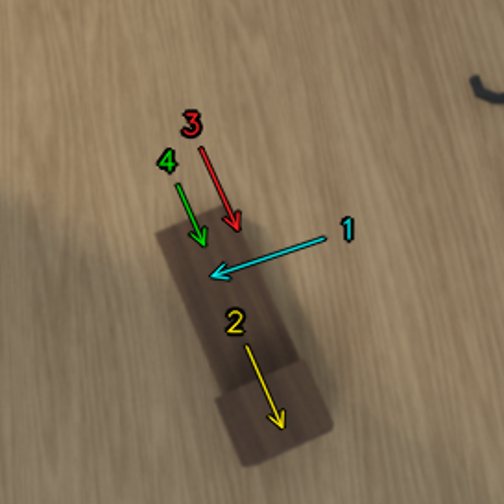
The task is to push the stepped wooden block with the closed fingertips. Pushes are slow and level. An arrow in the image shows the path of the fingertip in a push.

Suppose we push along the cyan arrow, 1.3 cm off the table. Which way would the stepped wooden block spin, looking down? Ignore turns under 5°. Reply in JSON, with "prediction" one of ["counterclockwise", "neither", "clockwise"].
{"prediction": "counterclockwise"}
